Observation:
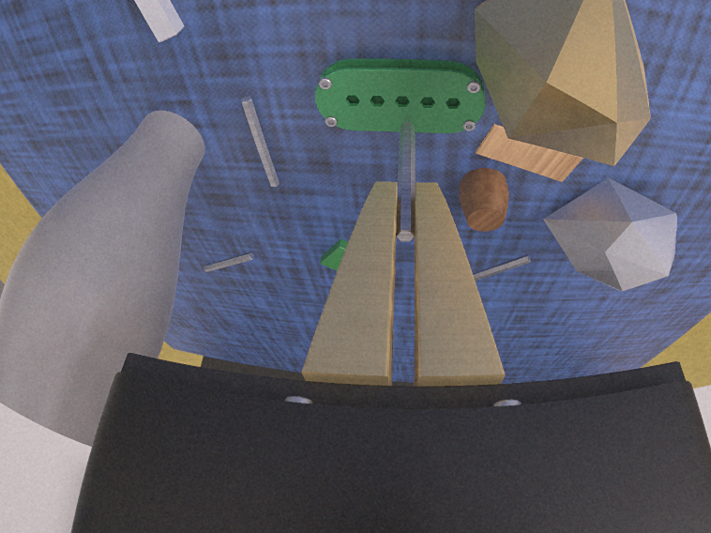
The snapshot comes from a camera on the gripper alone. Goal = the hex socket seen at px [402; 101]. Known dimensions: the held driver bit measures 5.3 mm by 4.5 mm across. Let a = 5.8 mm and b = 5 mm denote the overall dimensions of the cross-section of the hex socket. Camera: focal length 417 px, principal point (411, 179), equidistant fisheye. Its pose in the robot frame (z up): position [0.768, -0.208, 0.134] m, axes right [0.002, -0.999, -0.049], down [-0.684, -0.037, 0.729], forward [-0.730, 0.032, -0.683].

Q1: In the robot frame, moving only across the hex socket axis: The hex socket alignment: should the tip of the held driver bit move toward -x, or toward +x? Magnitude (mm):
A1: +x, 2 mm

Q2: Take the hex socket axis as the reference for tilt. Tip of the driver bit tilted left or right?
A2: Left

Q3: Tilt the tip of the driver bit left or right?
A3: Right

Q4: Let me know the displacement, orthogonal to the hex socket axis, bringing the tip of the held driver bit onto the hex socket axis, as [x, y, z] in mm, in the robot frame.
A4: [2.2, 2.5, 0.0]

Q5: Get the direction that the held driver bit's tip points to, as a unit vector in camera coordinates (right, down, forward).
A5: [0.00, -0.64, 0.77]

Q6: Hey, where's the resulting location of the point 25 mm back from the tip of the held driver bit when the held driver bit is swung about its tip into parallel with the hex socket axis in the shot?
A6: (402, 177)

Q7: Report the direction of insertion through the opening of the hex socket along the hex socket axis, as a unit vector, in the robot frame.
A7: [0.00, 0.00, -1.00]

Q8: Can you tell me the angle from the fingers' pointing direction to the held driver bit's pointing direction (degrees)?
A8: 0°

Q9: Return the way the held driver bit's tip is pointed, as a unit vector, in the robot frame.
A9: [-0.12, 0.05, -0.99]

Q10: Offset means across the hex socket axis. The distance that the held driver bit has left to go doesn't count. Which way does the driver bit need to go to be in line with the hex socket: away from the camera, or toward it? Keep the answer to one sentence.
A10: It needs to go toward the camera.

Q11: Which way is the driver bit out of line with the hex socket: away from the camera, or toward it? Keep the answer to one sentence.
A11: It is out of line away from the camera.

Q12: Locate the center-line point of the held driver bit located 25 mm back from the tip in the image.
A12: (406, 170)

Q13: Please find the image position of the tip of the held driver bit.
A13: (407, 126)

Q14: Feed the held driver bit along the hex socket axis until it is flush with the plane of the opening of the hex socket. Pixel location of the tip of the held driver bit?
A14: (409, 106)

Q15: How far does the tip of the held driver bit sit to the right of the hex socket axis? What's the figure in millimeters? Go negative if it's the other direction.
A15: 3

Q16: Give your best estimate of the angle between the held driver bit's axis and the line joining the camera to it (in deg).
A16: 33°

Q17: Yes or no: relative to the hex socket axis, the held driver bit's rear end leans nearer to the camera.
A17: Yes

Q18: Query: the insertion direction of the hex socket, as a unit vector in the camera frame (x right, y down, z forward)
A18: [0.05, -0.73, 0.68]
